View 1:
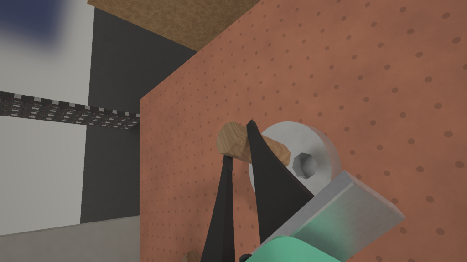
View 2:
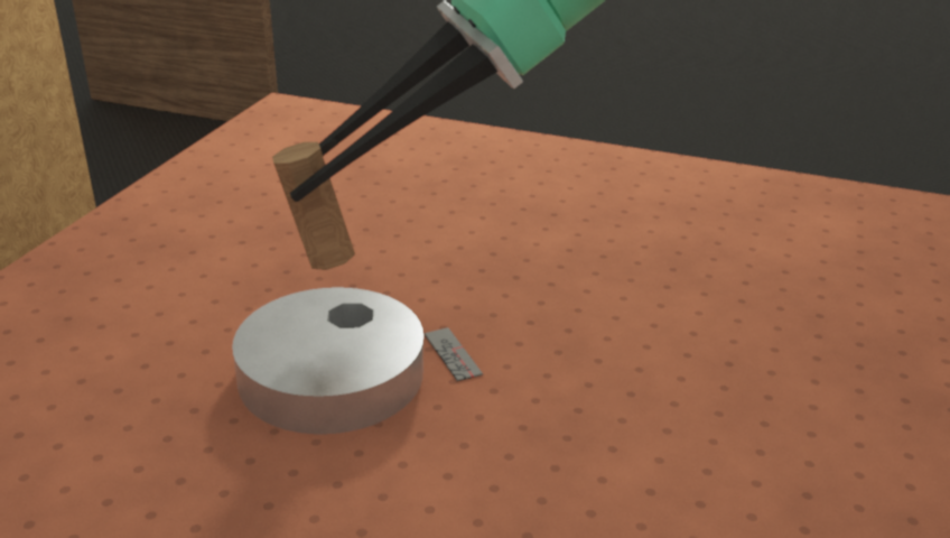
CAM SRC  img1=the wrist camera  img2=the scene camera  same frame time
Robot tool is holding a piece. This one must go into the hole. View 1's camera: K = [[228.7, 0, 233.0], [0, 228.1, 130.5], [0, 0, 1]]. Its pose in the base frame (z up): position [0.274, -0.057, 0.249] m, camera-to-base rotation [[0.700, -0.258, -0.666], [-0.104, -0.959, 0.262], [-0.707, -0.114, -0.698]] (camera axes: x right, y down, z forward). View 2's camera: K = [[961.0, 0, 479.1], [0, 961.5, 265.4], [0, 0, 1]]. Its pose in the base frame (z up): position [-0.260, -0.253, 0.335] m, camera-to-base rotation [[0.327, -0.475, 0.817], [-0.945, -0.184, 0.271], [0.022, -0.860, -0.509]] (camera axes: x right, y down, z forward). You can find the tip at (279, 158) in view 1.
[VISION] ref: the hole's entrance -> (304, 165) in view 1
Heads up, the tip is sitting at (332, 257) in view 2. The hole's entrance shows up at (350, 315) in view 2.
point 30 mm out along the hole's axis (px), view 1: (288, 165)
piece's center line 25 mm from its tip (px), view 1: (261, 151)
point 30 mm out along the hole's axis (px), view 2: (348, 270)
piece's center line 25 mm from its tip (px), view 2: (319, 218)
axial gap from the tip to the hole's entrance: 39 mm
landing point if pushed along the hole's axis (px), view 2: (336, 316)
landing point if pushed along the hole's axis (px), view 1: (299, 159)
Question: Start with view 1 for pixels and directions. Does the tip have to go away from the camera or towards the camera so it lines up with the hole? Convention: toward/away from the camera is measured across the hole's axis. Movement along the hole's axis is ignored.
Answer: towards
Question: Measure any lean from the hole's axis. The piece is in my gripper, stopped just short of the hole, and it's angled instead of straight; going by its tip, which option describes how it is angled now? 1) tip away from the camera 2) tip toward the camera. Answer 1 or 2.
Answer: 2
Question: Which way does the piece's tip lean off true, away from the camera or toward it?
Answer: Toward
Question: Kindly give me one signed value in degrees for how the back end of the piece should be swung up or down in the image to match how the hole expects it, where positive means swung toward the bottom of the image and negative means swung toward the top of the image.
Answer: +13°
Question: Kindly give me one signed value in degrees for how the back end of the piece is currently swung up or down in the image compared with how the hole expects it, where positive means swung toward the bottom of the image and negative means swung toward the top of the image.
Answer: -13°
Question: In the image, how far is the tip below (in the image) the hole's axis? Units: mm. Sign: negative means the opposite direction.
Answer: -7
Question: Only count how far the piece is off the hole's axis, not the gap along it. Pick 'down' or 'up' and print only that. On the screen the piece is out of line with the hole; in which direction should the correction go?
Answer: down
